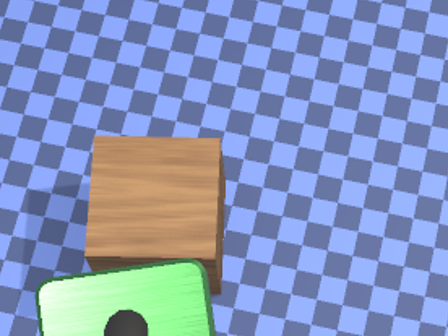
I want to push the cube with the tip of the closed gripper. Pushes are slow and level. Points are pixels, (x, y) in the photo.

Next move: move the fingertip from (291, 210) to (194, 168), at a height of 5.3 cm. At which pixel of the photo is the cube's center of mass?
(159, 217)

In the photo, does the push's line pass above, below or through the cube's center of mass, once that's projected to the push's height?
Above it

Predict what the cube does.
It slides, and turns counterclockwise by about 15° (seen from above).
